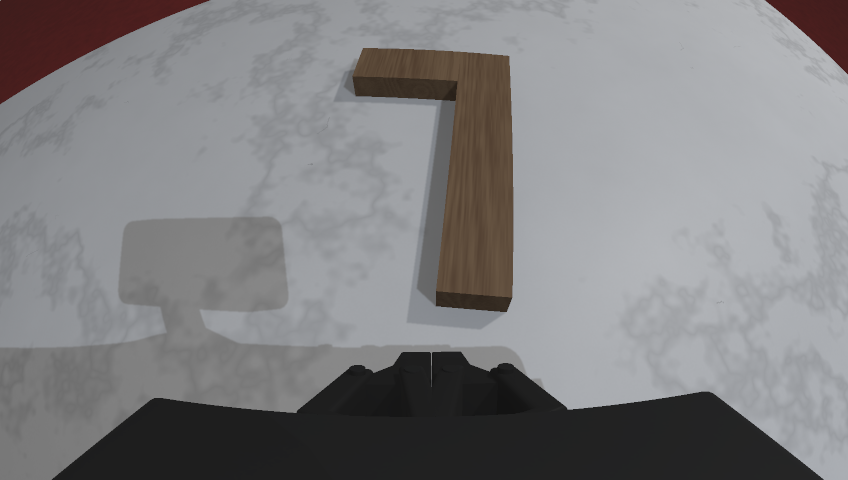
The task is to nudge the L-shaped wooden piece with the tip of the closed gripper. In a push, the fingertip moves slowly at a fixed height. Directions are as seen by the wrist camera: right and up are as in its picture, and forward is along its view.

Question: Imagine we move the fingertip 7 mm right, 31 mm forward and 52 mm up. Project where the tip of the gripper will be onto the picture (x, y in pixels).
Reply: (448, 218)

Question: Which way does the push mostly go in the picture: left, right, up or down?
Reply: up

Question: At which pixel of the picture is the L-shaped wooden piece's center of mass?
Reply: (458, 128)

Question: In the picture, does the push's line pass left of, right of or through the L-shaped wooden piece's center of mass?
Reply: Through it

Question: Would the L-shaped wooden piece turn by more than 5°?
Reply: No.
